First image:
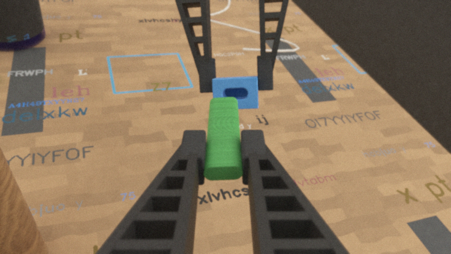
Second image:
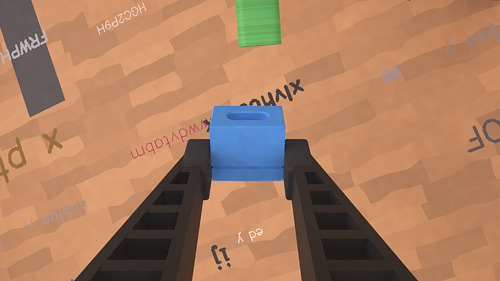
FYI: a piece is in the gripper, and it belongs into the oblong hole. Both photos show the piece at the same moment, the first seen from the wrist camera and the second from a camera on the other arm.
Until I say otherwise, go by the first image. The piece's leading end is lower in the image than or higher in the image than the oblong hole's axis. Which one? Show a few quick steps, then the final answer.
Tip at (223, 102), oblong hole at (235, 94)
Gap along the axis ≈ 26.3 mm
Pushed straight in, it lands at (227, 98)
Its miss has a component of 4.1 px down in the image
Scale that way ≈ 1.64 px/mm
Offset = 4.1 / 1.64 = 2.5 mm
=> Lower
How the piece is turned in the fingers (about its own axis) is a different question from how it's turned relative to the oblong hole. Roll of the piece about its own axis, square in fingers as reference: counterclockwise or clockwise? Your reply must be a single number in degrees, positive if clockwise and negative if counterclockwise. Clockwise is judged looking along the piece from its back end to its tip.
-3
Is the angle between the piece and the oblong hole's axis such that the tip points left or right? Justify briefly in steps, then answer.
Tip at (223, 102)
50 mm back along its center line: (223, 153)
If it were straight, that would be at (211, 116)
The difference has a component of 10.8 px right
At about 2.4 px/mm, that's 10.8 / 2.4 = 4.5 mm
Its back end leans asin(4.5 / 50) = 5° that way, so its tip points left
=> Left
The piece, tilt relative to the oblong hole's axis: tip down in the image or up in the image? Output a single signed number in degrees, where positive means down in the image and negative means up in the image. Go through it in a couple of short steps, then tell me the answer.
Tip at (223, 102)
50 mm back along its center line: (223, 153)
If it were straight, that would be at (211, 116)
The difference has a component of 38.3 px down in the image
At about 2.37 px/mm, that's 38.3 / 2.37 = 16.2 mm
Its back end leans asin(16.2 / 50) = 19° that way, so its tip points up in the image
=> -19
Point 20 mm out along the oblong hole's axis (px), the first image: (232, 97)
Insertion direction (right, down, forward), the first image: [0.09, -0.17, 0.98]
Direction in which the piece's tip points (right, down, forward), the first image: [0.00, -0.48, 0.88]
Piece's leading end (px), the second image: (260, 45)
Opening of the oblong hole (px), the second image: (247, 115)
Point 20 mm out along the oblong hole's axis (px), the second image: (247, 64)
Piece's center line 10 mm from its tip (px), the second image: (258, 16)
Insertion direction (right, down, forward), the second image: [0.00, 0.88, 0.48]
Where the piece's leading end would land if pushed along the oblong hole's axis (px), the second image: (259, 112)
